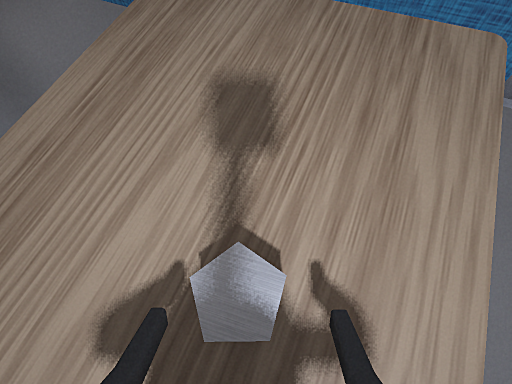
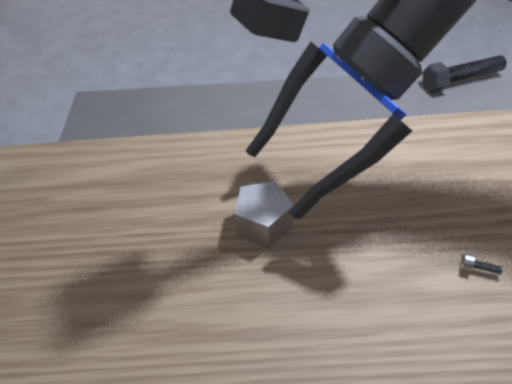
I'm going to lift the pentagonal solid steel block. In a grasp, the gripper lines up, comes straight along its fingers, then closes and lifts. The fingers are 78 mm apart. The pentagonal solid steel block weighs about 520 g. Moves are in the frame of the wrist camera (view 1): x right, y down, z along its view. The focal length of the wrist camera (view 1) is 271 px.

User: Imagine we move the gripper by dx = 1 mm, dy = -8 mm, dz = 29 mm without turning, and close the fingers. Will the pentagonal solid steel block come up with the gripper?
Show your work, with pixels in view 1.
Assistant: Open fingertips: (184, 281) and (317, 281)
Their height above the table: 24 mm
Way in: clear.
The fingers overlap it by 20 mm from their tips.
Width at the pads: 53 mm
Once gripped, the pads press on it head-on.
Weight: about 520 g
Center of mass: (240, 295)
The pads can hold that.
Answer: Yes.
